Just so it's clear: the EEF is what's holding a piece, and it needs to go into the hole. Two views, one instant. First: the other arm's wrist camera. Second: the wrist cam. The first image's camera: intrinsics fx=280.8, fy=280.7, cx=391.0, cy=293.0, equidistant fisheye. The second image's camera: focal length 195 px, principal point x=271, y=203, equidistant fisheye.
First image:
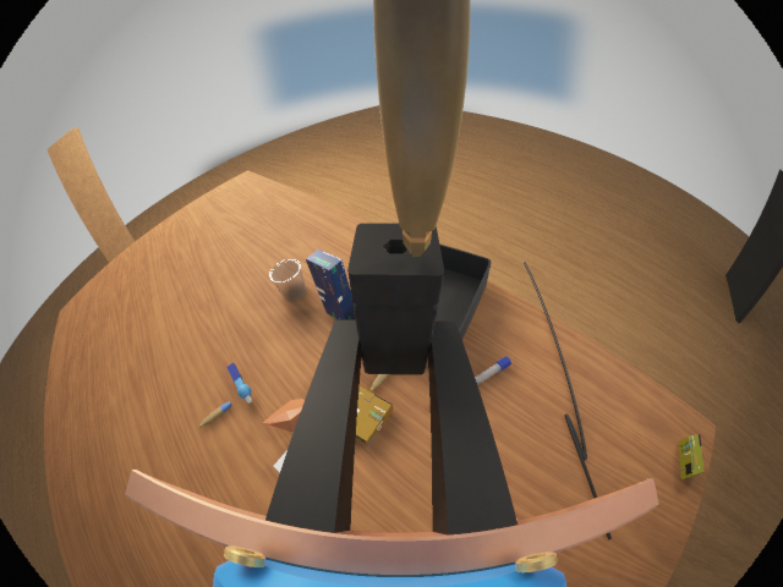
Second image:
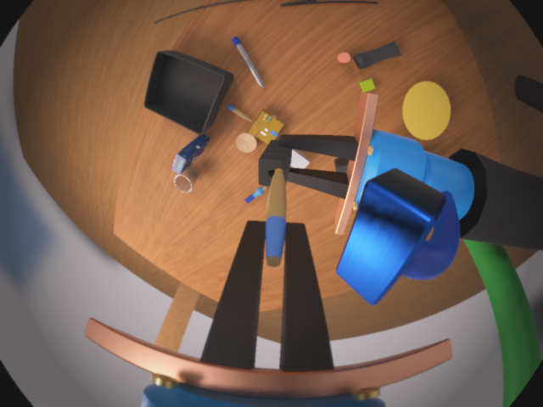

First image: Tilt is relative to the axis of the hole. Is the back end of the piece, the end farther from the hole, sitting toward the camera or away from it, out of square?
Toward the camera
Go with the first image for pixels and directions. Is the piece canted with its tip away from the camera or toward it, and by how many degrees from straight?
Tip away from the camera, 7°
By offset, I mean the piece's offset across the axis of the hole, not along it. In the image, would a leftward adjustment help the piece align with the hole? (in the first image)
Yes
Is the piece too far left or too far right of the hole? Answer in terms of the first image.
right
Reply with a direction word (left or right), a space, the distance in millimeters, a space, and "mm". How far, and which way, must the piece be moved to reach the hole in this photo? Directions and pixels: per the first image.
left 3 mm
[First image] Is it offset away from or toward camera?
Toward
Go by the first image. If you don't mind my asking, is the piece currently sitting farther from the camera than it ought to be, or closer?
closer
